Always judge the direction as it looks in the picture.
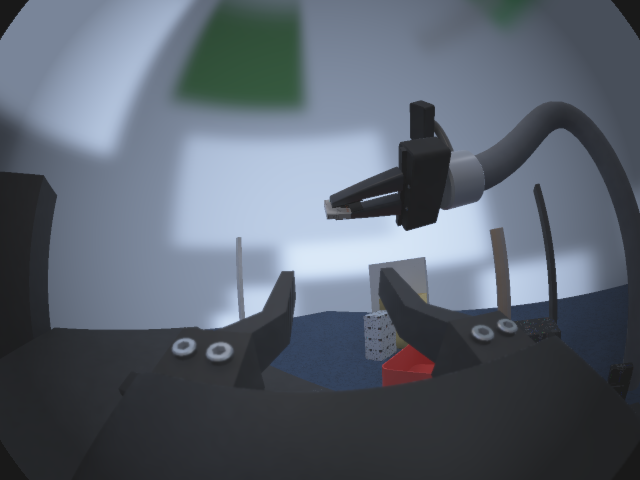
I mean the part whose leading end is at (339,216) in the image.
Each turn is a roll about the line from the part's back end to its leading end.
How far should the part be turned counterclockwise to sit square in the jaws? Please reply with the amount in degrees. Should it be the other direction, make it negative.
+14

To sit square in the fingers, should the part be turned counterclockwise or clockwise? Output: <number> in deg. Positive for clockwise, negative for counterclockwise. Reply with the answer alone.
-14
